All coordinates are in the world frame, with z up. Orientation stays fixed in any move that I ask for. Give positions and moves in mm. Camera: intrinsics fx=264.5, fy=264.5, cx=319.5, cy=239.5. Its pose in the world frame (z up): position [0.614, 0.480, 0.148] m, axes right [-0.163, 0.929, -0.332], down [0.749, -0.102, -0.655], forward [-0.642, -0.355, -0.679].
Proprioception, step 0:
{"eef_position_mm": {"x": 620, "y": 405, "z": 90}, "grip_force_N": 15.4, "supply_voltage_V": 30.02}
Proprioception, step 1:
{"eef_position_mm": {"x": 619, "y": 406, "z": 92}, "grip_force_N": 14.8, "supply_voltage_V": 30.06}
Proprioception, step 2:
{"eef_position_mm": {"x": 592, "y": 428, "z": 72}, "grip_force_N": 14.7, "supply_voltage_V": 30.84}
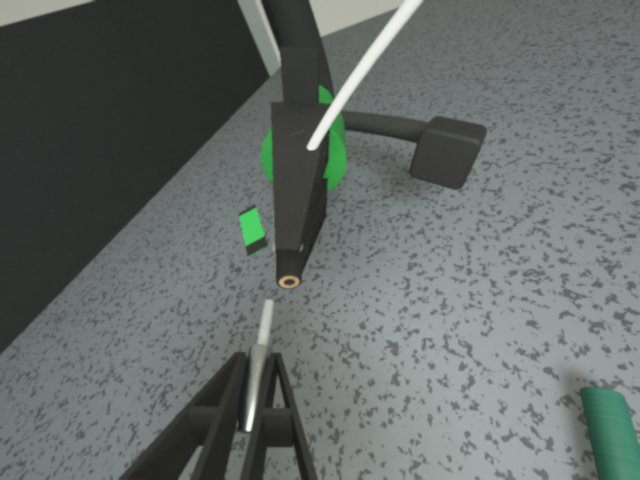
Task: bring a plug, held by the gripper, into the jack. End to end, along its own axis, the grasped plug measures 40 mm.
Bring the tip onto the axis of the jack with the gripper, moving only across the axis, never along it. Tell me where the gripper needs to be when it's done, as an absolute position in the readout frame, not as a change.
{"x": 590, "y": 435, "z": 69}
